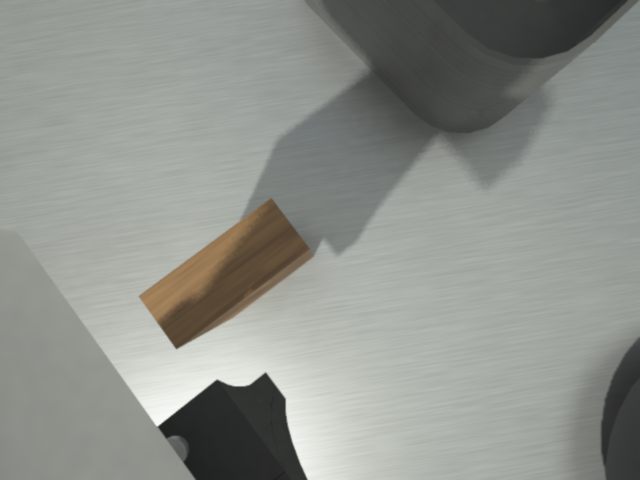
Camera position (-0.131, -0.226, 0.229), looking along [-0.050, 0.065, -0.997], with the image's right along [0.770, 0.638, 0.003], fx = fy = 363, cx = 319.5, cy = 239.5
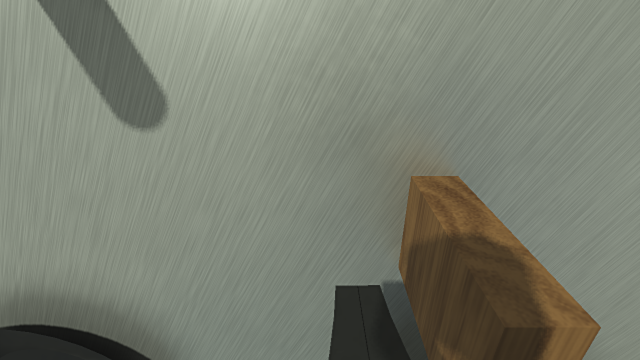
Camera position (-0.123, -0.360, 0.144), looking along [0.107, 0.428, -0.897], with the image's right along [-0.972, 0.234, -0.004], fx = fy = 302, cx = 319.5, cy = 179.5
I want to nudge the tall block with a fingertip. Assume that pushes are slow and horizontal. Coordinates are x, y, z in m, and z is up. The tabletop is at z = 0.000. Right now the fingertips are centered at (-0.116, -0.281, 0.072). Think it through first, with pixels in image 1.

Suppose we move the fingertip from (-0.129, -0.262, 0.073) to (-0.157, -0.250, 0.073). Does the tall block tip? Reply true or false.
Center of mass: (247, 271)
Path: (267, 339) to (235, 275)
The push is 0.073 m up, and the edge of the base is 0.013 m past the center of mass.
Tipping takes table friction over about 0.2, and most tables have more.
Answer: true
